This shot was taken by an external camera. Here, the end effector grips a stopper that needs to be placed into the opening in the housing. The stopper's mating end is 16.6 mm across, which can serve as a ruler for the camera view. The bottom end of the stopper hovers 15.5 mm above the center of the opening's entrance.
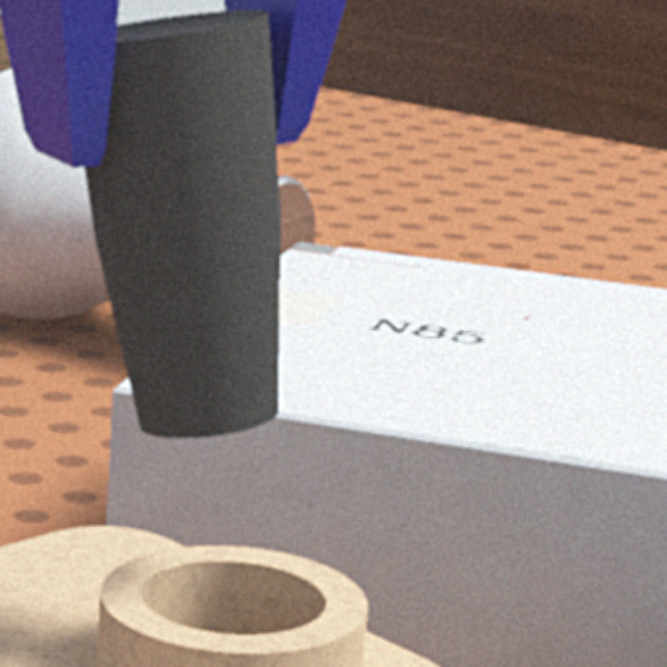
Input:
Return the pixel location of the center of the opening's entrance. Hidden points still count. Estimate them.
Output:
[233, 596]
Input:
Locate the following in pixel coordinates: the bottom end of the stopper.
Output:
[209, 418]
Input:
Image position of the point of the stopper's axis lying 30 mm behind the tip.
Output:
[172, 85]
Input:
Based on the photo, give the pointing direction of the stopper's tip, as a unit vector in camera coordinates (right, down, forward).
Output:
[0.13, 0.93, 0.35]
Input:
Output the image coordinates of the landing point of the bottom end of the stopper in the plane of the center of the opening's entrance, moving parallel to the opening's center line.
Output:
[198, 574]
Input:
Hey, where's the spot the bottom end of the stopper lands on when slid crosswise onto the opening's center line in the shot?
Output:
[245, 438]
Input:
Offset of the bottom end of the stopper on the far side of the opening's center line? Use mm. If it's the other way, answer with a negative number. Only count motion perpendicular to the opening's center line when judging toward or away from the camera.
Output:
4.7
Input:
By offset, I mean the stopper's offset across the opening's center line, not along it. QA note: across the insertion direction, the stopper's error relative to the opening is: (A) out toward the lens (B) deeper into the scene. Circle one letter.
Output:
B
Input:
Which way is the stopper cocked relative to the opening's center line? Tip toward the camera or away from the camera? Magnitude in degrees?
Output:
Toward, 4°
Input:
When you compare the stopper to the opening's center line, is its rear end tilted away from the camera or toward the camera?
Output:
Away
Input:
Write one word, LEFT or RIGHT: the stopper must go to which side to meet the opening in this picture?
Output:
RIGHT
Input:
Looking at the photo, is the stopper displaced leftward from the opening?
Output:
Yes
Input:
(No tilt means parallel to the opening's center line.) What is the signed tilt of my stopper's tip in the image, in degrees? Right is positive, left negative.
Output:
10°
